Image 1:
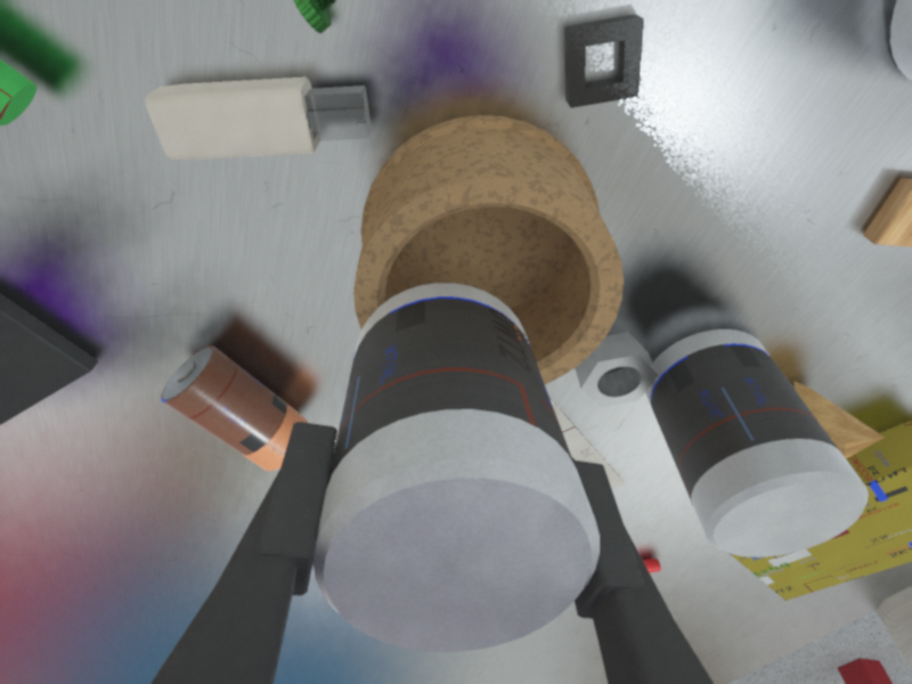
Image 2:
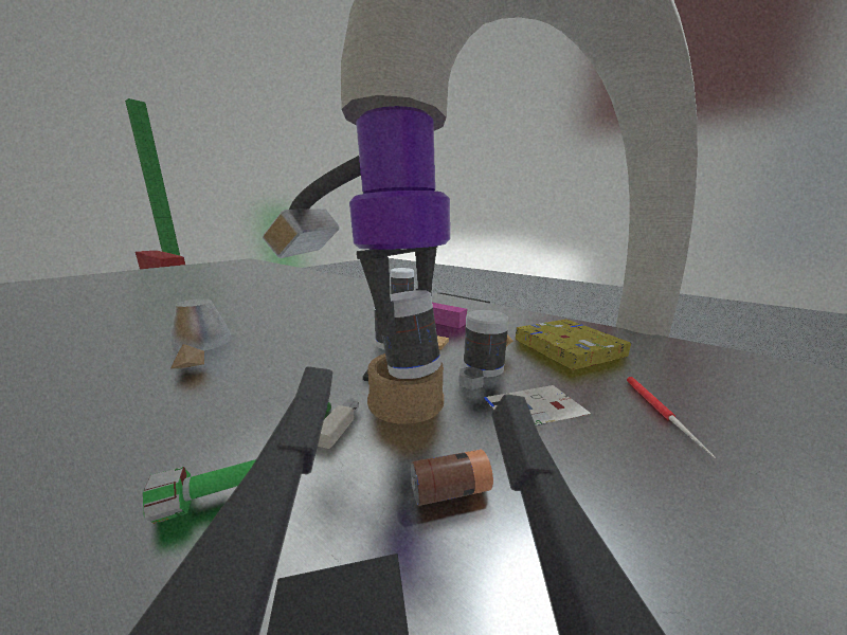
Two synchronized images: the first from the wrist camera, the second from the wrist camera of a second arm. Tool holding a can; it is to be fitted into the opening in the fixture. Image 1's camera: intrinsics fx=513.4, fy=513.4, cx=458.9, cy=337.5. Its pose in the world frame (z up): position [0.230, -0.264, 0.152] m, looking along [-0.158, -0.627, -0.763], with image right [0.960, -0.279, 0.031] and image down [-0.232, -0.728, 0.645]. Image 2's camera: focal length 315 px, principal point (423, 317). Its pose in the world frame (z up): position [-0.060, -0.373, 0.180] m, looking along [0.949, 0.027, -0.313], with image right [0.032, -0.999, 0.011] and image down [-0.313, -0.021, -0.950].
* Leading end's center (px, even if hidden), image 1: (442, 359)
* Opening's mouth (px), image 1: (488, 306)
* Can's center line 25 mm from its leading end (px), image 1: (447, 413)
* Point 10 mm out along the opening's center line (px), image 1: (491, 328)
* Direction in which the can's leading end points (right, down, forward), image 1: [-0.07, -0.49, 0.87]
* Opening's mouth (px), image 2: (405, 365)
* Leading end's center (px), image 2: (415, 368)
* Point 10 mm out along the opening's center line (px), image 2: (405, 356)
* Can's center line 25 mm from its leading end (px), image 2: (410, 342)
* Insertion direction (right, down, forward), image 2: [-0.01, 0.95, 0.31]
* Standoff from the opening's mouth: 0.0057 m
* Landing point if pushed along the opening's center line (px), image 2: (415, 374)
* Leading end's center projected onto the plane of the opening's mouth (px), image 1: (442, 345)

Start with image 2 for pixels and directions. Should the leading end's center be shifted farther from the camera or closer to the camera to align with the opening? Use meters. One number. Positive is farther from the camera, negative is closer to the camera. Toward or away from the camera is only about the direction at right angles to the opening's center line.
0.0171

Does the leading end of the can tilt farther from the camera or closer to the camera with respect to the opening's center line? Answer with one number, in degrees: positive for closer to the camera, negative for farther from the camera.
6

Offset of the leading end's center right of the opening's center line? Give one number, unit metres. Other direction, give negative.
0.0089

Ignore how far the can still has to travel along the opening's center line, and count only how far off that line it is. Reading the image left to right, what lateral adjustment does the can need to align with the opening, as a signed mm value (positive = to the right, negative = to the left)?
-8.9 mm

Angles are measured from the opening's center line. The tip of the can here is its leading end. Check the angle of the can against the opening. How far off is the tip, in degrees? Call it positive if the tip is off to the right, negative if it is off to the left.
+9°

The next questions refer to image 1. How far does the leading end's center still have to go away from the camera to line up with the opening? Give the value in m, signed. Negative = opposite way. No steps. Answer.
-0.0135
